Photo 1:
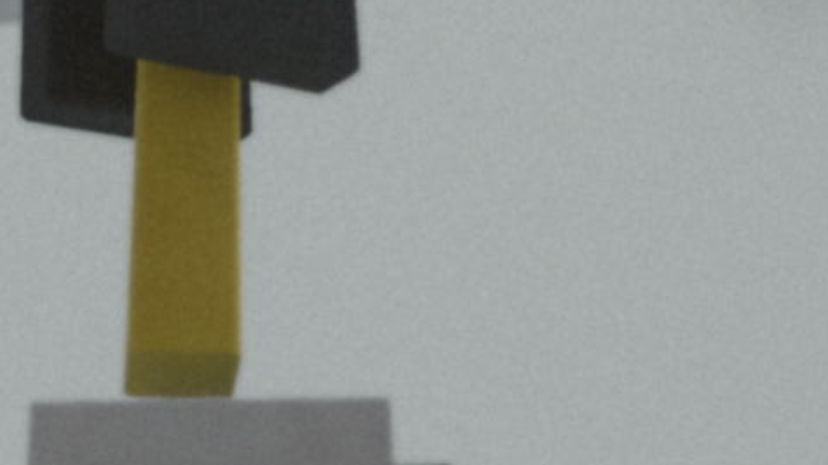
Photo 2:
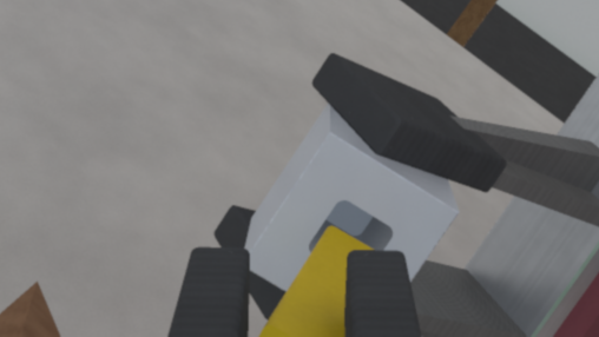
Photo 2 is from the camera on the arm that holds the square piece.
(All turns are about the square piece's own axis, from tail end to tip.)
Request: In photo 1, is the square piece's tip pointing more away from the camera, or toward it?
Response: Toward

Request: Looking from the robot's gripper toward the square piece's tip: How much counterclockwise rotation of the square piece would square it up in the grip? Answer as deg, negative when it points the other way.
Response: 26

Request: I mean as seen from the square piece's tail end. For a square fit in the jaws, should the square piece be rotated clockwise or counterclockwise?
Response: Counterclockwise
